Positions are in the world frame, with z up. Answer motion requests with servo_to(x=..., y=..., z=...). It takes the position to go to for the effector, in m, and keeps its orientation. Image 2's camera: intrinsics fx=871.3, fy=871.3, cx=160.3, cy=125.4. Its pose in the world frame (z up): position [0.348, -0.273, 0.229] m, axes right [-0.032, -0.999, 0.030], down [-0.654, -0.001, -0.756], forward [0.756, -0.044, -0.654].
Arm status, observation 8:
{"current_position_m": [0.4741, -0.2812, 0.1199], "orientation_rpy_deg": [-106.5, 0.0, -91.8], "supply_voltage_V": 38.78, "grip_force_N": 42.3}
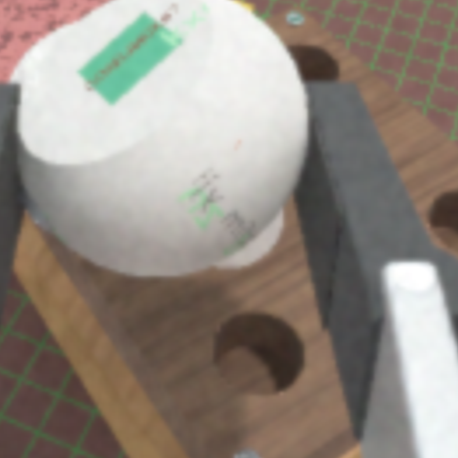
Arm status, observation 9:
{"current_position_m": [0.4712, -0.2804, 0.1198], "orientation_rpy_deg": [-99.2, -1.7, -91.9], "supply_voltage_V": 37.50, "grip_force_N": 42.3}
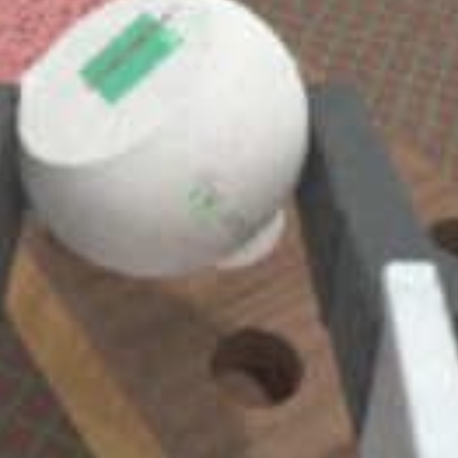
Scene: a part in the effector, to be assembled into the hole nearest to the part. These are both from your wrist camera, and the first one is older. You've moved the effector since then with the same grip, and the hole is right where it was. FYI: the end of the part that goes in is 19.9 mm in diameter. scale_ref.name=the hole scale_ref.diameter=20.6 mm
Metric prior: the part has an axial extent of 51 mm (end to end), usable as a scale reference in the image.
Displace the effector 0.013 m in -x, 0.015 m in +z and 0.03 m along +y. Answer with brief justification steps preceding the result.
Now at [0.4712, -0.2804, 0.1198]
Move by [-0.0130, 0.0300, 0.0150]
x: 0.4712 - 0.0130 = 0.4582
y: -0.2804 + 0.0300 = -0.2504
z: 0.1198 + 0.0150 = 0.1348
Answer: servo_to(x=0.4582, y=-0.2504, z=0.1348)
